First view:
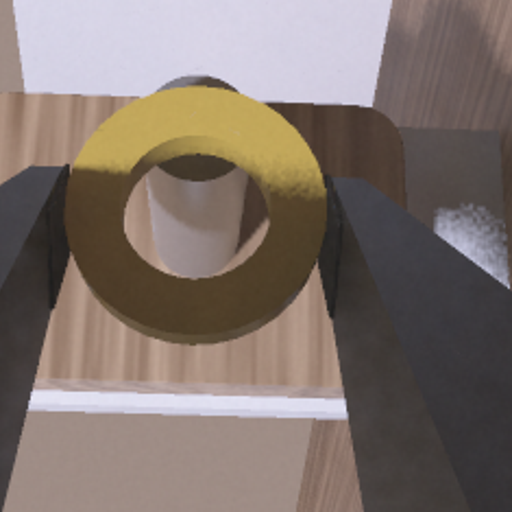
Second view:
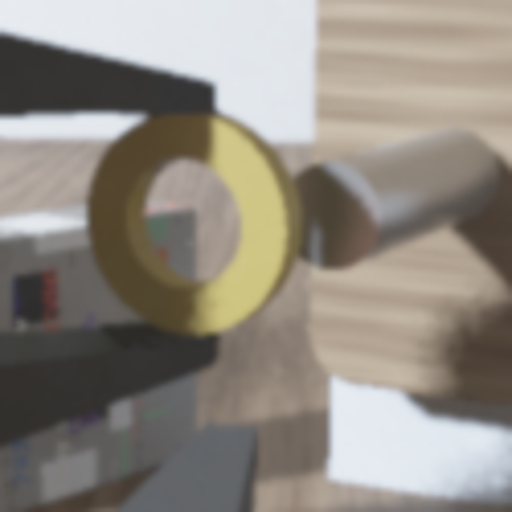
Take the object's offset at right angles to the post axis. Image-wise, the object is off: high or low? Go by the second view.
High
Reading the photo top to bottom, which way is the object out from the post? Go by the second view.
Toward the top
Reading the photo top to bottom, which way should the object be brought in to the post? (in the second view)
Toward the bottom
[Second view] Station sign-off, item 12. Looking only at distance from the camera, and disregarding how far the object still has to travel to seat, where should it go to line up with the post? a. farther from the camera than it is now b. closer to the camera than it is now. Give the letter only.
b
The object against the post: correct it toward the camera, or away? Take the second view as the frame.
toward the camera
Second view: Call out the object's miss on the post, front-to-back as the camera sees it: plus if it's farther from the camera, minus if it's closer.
+17.5 mm
